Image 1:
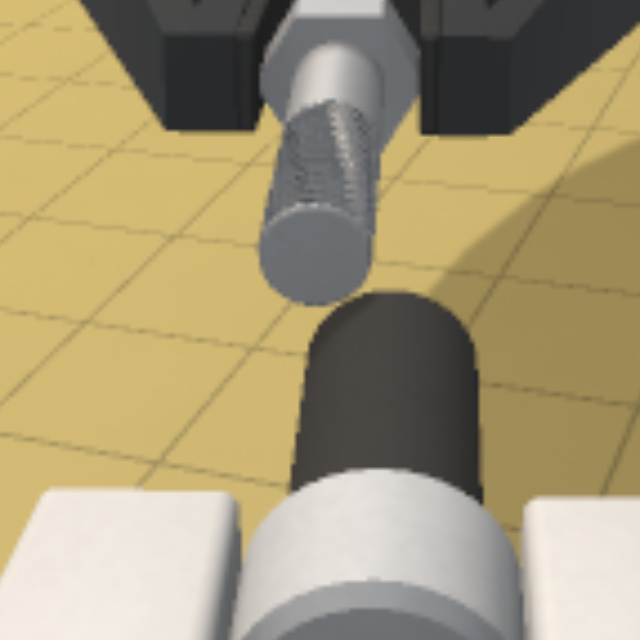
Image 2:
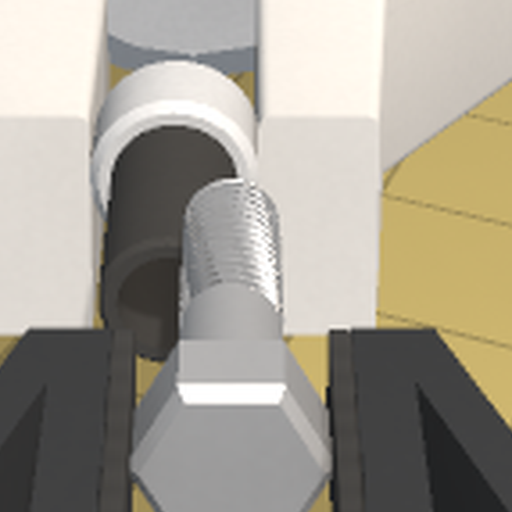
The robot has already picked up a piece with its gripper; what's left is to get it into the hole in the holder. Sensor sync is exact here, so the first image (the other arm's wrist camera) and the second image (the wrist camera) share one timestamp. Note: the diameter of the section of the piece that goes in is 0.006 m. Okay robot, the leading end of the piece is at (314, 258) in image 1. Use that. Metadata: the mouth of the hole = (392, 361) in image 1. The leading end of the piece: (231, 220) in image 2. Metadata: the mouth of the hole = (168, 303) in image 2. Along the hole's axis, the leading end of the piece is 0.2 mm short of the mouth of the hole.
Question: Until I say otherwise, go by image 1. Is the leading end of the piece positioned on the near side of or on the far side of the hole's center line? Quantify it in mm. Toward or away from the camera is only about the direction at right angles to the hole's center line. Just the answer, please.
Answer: 5.5 mm to the near side

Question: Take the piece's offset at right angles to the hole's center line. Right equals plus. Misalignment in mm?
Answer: -4.4 mm

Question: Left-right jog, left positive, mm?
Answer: -4.4 mm
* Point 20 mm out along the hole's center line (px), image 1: (400, 182)
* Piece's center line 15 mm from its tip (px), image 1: (333, 130)
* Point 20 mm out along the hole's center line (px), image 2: (158, 496)
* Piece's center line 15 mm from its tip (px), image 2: (231, 351)
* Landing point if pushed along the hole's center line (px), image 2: (231, 219)
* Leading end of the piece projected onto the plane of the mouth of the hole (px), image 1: (314, 259)
